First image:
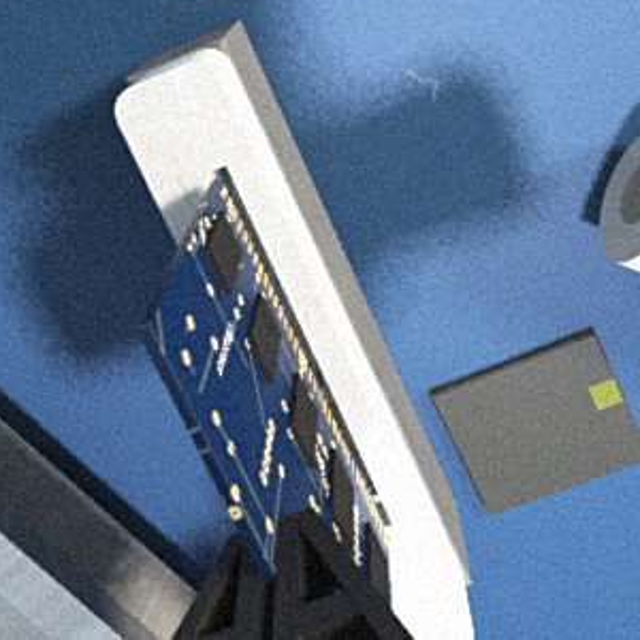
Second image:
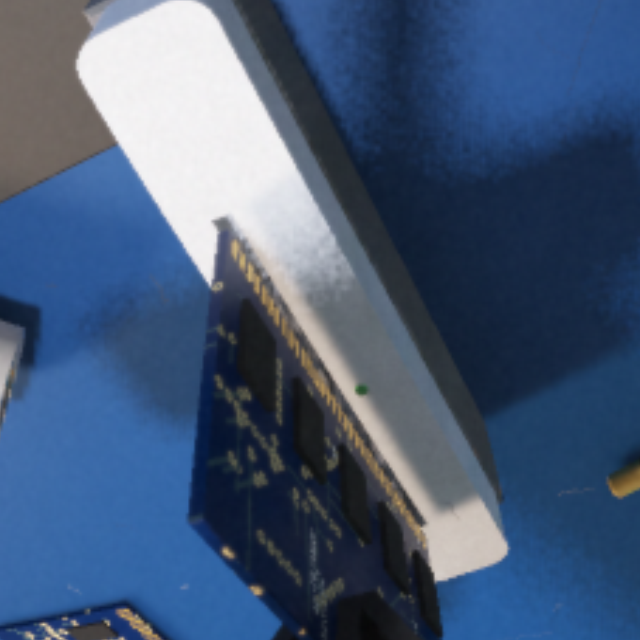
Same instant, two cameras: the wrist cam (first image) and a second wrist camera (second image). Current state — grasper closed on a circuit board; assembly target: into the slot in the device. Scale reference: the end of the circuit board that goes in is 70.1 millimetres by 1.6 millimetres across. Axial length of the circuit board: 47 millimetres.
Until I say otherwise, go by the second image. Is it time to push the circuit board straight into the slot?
Yes. It's lined up and straight, so guide it straight in.
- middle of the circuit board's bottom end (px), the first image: (303, 364)
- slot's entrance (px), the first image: (305, 355)
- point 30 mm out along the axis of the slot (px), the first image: (294, 478)
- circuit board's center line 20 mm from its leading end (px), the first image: (296, 443)
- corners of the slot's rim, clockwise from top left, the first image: (210, 172), (226, 166), (393, 524), (378, 530)
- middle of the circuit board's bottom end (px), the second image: (336, 409)
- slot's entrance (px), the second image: (334, 398)
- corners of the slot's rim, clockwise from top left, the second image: (211, 221), (231, 213), (427, 524), (412, 529)
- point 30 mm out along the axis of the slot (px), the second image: (345, 559)
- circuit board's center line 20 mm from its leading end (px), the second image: (344, 513)
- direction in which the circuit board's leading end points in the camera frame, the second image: [-0.06, -0.45, 0.89]
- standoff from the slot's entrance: 2.5 mm
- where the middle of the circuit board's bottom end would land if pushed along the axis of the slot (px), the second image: (335, 397)
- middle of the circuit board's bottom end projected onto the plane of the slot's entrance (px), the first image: (304, 356)
